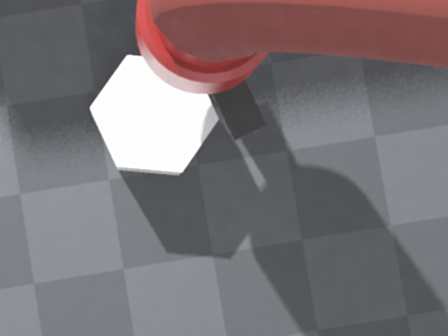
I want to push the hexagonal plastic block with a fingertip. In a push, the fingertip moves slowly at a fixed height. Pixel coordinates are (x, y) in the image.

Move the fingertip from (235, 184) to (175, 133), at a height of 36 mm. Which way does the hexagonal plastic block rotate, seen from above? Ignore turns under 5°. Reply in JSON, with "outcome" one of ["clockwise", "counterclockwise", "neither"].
{"outcome": "neither"}
